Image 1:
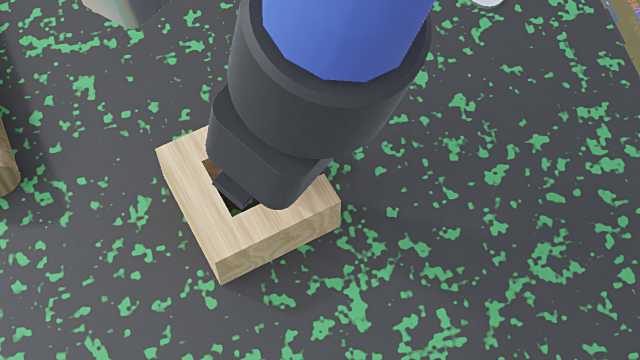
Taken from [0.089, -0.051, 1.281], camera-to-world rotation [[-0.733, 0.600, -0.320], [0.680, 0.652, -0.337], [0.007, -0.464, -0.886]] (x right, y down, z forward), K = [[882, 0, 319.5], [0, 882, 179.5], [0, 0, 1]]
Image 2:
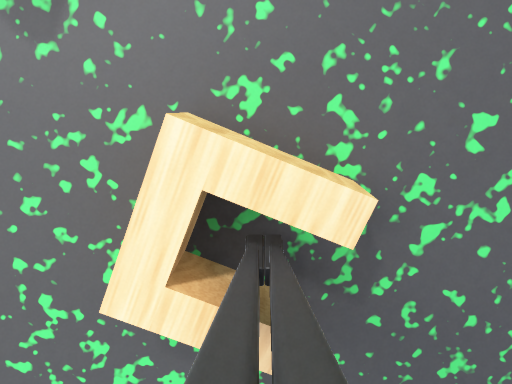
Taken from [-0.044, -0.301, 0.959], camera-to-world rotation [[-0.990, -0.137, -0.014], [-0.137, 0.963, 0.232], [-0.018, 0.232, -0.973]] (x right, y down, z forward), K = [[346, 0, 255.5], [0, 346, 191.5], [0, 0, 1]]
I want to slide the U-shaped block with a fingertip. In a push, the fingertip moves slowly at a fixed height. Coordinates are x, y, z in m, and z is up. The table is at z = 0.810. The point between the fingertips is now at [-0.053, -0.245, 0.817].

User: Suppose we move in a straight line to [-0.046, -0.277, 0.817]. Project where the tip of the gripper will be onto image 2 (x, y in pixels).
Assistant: [257, 168]

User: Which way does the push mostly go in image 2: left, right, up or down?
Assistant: up

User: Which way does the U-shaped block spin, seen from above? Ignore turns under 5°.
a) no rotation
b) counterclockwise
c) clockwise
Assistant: b
